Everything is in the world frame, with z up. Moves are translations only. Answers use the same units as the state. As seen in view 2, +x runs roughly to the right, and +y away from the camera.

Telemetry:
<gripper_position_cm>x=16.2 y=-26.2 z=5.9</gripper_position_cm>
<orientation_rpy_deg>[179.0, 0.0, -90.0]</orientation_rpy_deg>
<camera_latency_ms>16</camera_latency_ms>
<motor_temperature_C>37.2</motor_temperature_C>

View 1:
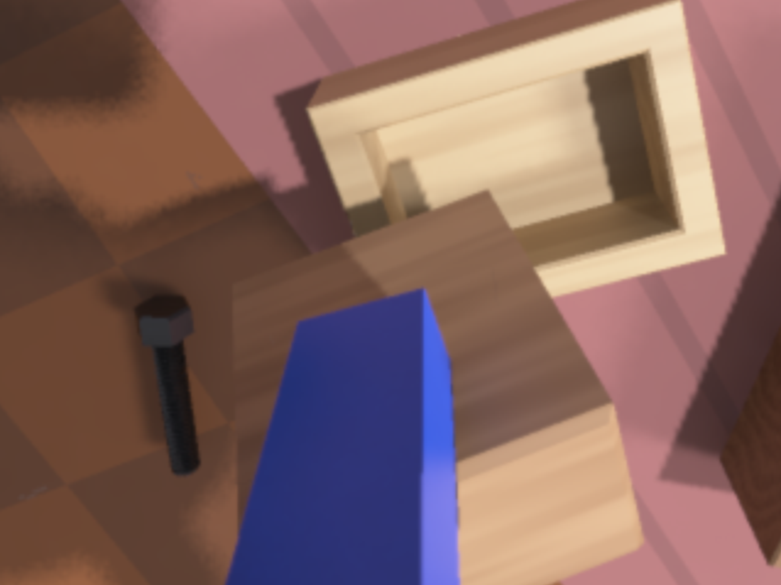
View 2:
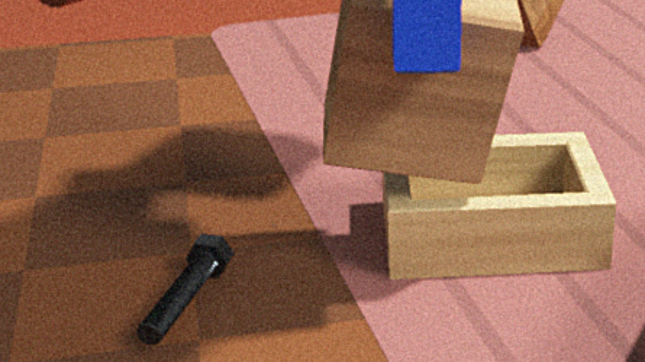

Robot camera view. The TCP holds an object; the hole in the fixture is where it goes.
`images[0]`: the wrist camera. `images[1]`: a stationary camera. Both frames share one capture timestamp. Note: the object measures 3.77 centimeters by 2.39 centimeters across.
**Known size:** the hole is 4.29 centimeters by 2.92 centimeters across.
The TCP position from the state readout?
x=16.2 y=-26.2 z=5.9
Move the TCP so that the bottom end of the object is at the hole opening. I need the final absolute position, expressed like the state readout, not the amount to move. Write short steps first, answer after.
Now at x=16.2 y=-26.2 z=5.9
Move by x=2.4 y=0.7 z=-1.0
x: 16.2 + 2.4 = 18.6
y: -26.2 + 0.7 = -25.5
z: 5.9 - 1.0 = 4.9
Final answer: x=18.6 y=-25.5 z=4.9
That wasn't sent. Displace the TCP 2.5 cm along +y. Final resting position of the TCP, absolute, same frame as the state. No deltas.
x=16.2 y=-23.7 z=5.9
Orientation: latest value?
[179.0, 0.0, -90.0]
